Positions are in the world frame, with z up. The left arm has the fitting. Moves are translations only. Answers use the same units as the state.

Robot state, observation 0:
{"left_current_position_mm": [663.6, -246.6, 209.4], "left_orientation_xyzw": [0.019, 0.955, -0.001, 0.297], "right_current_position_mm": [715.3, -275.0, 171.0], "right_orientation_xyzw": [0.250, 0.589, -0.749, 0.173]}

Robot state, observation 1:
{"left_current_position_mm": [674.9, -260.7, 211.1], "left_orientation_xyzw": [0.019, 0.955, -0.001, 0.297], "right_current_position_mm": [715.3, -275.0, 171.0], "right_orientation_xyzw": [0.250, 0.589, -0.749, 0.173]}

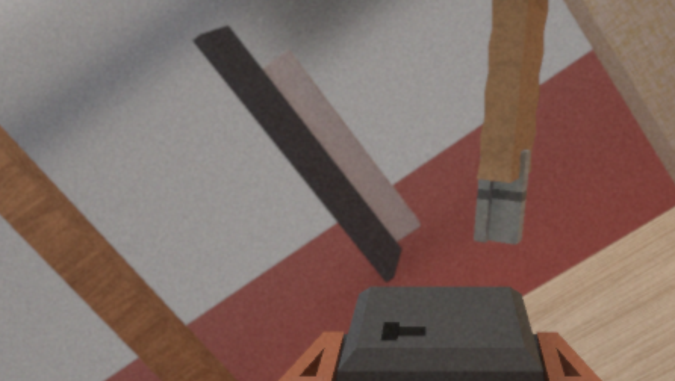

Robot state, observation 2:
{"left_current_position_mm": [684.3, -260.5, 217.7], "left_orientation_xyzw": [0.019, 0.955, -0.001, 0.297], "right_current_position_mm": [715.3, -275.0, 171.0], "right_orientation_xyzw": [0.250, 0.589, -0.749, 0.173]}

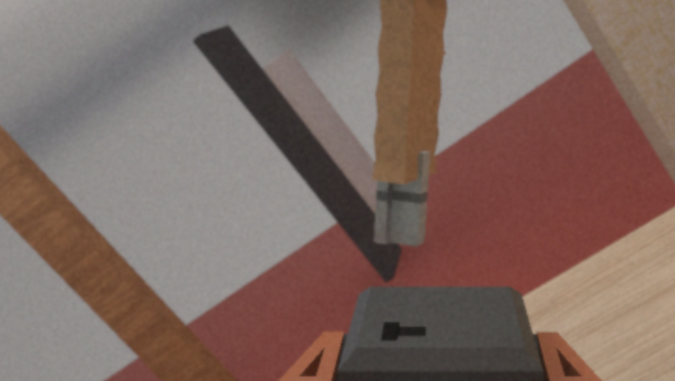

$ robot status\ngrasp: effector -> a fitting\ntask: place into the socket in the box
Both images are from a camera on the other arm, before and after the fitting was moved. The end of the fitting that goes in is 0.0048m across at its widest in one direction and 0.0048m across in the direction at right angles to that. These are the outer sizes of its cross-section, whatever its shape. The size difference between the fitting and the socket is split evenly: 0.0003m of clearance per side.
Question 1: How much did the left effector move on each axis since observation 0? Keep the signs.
[20.7, -13.9, 8.3]
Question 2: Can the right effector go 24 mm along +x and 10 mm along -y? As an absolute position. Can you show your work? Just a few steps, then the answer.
Now at [715.3, -275.0, 171.0]
Move by [24.0, -10.0, 0.0]
x: 715.3 + 24.0 = 739.3
y: -275.0 - 10.0 = -285.0
z: 171.0 + 0.0 = 171.0
So: [739.3, -285.0, 171.0]
